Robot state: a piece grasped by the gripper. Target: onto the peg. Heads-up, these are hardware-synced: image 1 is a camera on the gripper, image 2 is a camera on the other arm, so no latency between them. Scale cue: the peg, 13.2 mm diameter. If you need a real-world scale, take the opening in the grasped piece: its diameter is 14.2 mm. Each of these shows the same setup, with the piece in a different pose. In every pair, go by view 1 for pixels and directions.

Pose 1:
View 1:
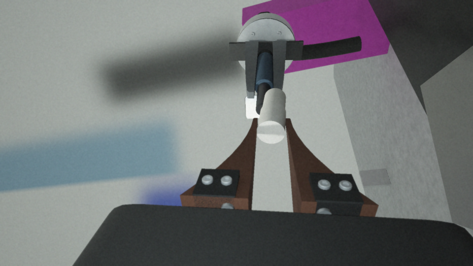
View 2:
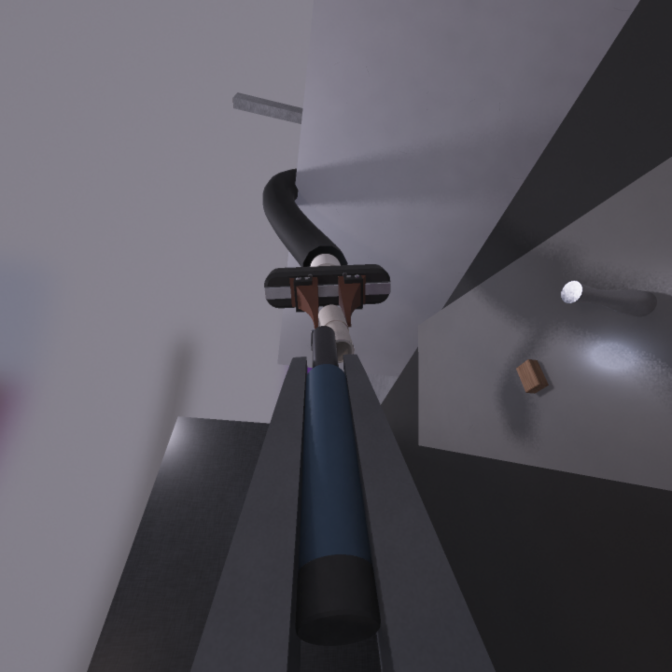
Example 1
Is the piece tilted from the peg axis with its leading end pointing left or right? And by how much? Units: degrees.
Right, 4.6°

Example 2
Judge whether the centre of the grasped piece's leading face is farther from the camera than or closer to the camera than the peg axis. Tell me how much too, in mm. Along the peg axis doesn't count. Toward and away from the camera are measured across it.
Closer, 13 mm

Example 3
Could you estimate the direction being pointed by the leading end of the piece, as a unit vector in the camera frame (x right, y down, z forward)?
[0.18, -0.60, 0.78]

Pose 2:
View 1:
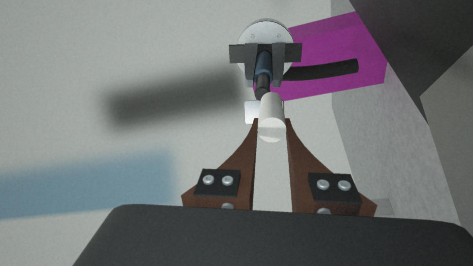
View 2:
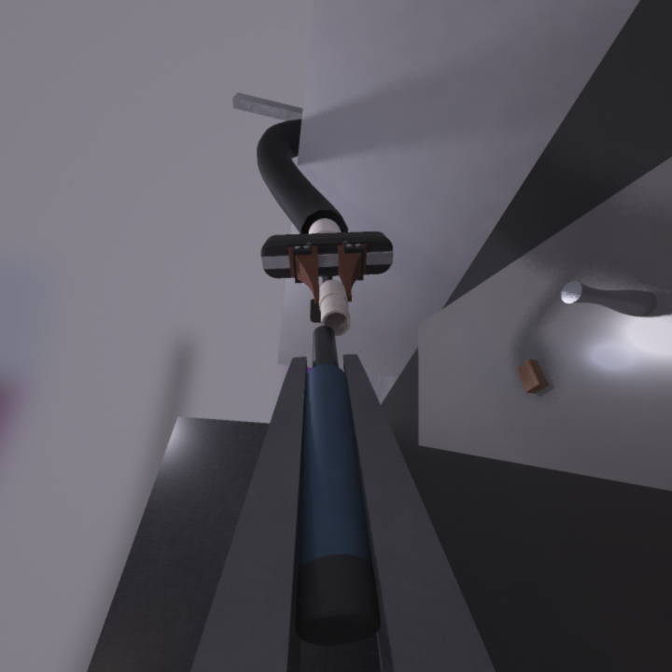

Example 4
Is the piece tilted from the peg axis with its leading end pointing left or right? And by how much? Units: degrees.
0.0°

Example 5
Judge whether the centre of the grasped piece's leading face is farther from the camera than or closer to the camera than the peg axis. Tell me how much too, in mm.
Farther, 5 mm

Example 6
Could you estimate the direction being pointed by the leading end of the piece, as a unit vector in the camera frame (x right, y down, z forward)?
[0.11, -0.50, 0.86]

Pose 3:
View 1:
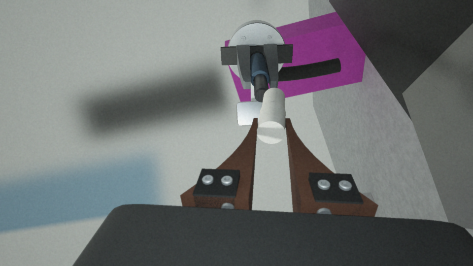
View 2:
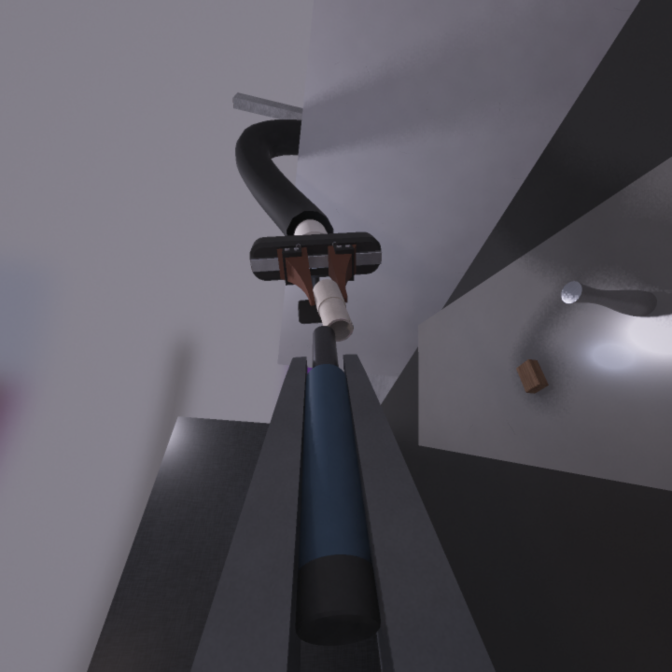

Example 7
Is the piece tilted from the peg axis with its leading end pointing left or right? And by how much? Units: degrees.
Right, 9.0°

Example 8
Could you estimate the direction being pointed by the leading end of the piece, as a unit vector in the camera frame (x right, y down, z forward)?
[0.16, -0.61, 0.78]

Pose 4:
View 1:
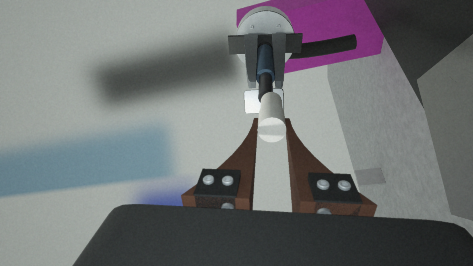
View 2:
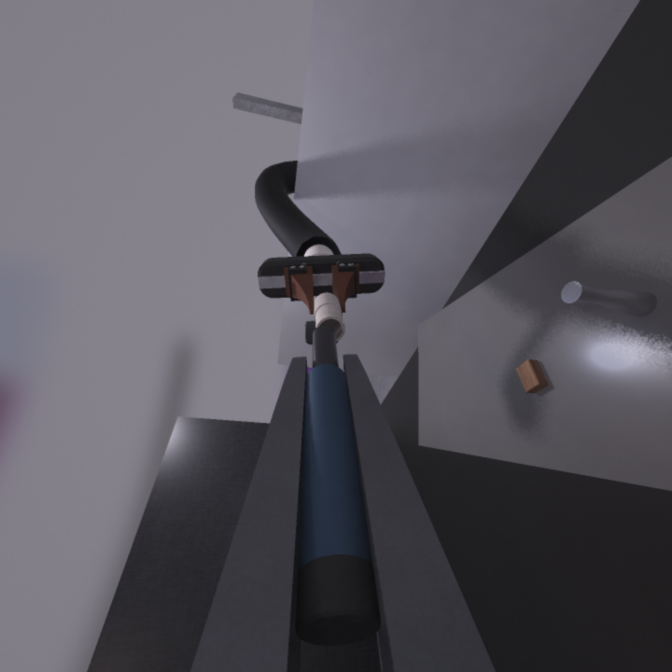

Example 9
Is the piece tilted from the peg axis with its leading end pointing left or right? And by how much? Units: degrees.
Right, 1.0°

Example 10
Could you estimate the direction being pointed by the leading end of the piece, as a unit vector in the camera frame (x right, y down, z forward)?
[0.11, -0.50, 0.86]

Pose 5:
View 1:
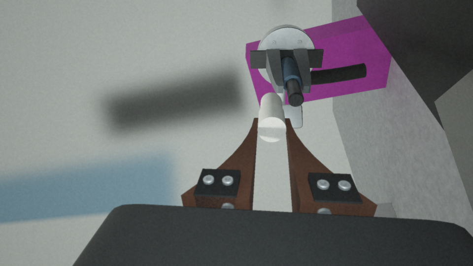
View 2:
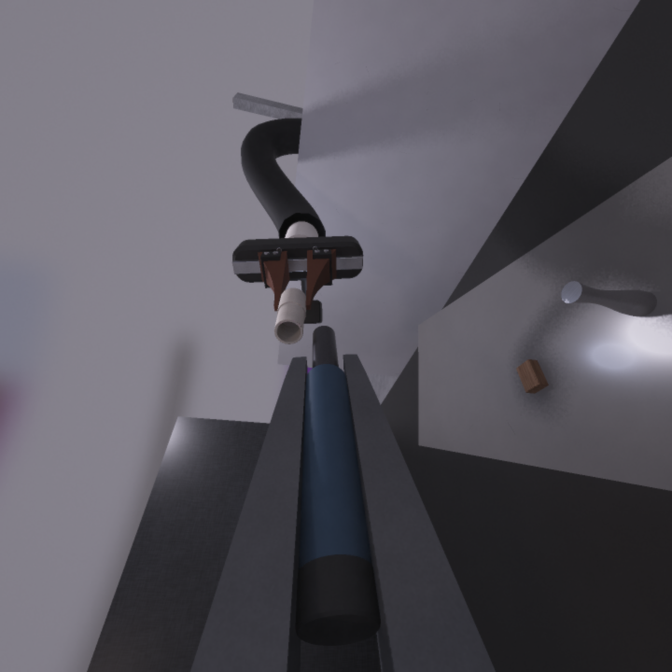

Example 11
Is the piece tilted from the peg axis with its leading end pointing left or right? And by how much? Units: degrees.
0.0°

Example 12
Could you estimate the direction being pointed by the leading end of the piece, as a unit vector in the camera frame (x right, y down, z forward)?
[0.11, -0.49, 0.87]
